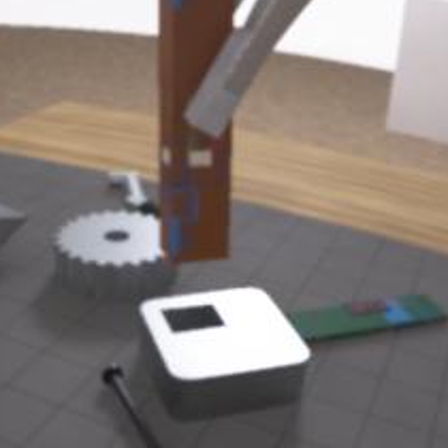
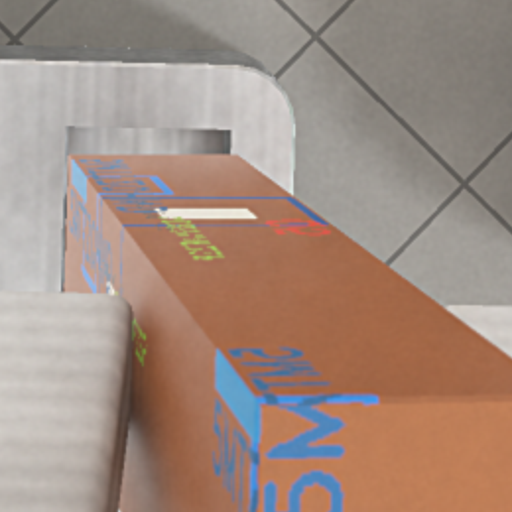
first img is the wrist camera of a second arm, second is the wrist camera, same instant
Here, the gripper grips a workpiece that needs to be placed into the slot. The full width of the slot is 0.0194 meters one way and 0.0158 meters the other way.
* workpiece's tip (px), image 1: (193, 254)
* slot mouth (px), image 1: (193, 317)
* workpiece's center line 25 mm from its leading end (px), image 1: (194, 176)
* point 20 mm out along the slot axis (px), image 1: (197, 264)
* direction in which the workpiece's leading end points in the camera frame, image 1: [0.00, 0.89, 0.45]
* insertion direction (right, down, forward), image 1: [-0.05, 0.83, 0.55]
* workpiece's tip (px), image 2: (150, 261)
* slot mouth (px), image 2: (145, 230)
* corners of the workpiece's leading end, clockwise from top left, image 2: (68, 153), (237, 154), (231, 368), (61, 370)
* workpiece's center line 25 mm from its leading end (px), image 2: (196, 322)
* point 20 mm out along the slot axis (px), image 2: (148, 269)
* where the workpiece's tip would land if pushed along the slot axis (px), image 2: (146, 215)
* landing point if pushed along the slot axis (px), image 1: (189, 318)

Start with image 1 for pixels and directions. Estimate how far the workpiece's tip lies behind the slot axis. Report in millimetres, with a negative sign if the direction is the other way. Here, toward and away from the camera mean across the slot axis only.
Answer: 0

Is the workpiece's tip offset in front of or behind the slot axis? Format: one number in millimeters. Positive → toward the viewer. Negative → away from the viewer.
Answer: 0

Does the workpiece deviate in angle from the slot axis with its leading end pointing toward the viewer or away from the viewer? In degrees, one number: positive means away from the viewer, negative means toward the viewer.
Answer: -6.4

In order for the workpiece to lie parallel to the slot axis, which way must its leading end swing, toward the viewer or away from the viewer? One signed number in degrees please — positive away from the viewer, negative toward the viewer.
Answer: 6.4

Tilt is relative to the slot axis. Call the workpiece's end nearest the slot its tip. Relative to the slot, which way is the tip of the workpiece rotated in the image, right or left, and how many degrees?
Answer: Right, 2.7 degrees

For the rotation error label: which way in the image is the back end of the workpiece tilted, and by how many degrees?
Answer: Left, 2.7°
